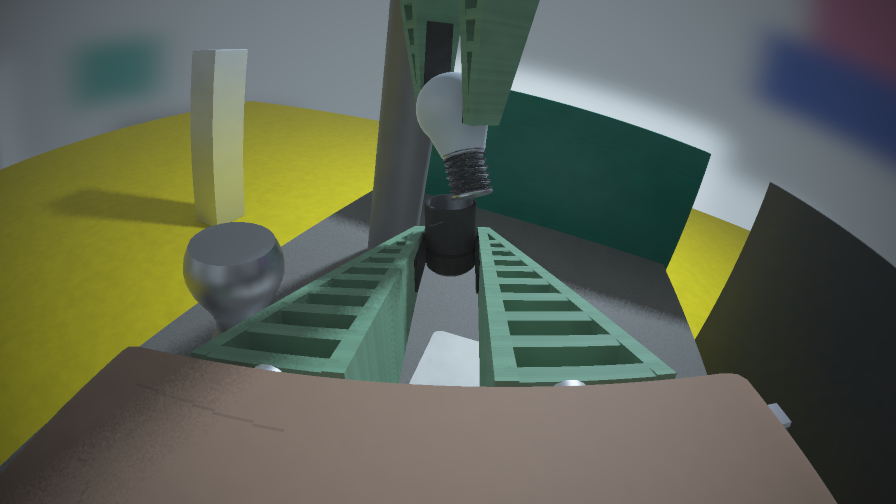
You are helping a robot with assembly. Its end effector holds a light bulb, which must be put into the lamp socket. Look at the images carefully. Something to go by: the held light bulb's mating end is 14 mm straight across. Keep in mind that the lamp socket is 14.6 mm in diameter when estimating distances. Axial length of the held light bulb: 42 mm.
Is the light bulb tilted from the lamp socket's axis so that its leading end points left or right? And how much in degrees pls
right, 12.1 degrees
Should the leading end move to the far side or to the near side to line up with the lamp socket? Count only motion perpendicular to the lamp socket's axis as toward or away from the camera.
far side
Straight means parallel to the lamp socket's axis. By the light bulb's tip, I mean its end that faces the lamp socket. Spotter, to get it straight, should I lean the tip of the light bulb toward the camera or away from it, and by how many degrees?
Away from the camera, 24.7°
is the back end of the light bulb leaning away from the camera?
yes
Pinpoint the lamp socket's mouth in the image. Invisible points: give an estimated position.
(450, 201)
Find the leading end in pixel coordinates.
(472, 196)
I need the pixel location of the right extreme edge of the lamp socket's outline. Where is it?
(473, 202)
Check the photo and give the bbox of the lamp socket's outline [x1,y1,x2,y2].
[428, 194, 472, 209]
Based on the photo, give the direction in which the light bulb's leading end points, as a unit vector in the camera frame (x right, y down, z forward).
[0.20, 0.98, 0.05]
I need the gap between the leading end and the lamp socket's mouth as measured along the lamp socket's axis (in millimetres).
3 mm
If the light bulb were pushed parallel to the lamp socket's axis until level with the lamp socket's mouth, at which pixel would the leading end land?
(472, 205)
